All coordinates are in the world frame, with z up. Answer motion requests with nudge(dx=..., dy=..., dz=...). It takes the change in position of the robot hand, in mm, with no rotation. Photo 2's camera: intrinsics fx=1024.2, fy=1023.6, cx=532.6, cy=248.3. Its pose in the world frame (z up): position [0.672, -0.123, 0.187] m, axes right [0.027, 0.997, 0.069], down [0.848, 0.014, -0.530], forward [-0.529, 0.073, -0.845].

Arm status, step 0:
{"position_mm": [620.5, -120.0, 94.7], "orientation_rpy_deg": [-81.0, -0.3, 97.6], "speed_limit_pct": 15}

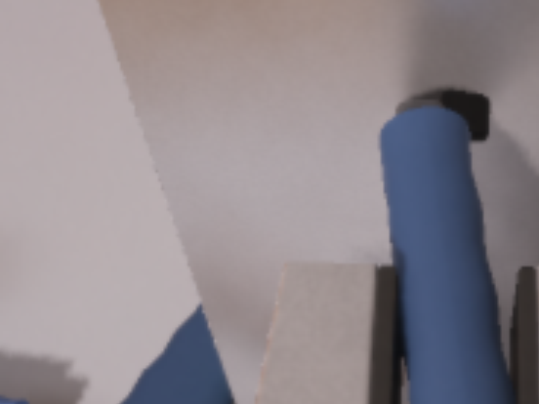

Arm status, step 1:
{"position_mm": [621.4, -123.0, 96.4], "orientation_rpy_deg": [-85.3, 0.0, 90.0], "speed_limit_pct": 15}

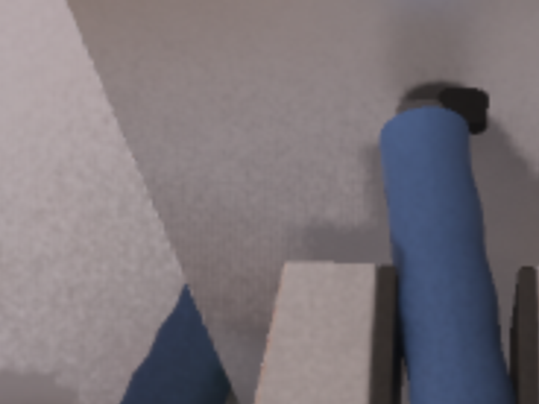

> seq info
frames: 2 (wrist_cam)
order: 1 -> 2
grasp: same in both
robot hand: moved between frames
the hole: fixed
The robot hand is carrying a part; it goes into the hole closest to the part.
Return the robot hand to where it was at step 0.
nudge(dx=-0.9, dy=3.0, dz=-1.7)
